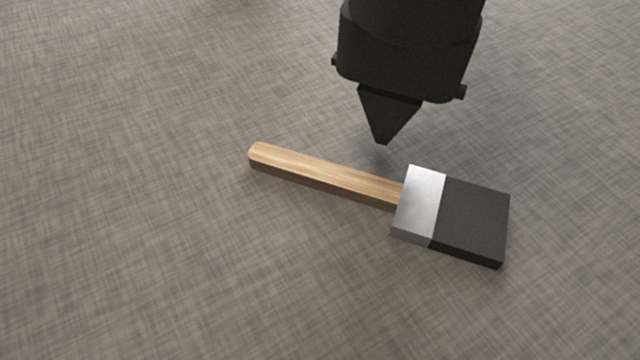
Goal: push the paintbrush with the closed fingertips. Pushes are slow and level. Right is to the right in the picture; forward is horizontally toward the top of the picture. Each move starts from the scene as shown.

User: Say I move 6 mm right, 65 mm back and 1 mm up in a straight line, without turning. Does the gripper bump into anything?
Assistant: Yes.

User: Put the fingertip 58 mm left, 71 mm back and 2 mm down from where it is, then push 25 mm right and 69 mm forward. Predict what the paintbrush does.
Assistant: It slides, and turns clockwise by about 25° (seen from above).

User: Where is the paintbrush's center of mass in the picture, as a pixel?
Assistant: (400, 199)

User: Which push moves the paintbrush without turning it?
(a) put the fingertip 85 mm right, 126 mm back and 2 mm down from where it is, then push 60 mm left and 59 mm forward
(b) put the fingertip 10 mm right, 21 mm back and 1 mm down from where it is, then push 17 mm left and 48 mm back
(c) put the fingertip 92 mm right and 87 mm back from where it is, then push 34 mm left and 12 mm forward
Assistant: (c)

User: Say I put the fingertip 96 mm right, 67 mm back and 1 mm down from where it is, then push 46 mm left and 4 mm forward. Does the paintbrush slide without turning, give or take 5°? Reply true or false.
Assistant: true

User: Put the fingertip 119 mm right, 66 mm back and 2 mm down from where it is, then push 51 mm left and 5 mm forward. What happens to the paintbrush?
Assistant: It slides along with almost no turn.

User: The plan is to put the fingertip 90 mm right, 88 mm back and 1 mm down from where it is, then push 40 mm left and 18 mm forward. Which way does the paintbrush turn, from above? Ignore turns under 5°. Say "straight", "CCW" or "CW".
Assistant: straight

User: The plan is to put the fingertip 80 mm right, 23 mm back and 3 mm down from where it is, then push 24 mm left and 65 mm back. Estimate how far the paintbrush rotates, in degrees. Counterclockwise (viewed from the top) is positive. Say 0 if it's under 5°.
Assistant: -25

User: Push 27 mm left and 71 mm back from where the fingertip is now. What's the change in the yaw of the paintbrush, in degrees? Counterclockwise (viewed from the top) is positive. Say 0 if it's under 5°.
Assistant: 30

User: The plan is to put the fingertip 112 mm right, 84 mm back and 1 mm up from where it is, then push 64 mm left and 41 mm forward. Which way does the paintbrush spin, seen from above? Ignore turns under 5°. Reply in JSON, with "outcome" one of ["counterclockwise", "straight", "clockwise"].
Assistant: {"outcome": "counterclockwise"}

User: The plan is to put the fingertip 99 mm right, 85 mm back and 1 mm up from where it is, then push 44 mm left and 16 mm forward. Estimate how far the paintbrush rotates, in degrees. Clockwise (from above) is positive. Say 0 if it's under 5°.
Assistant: 0
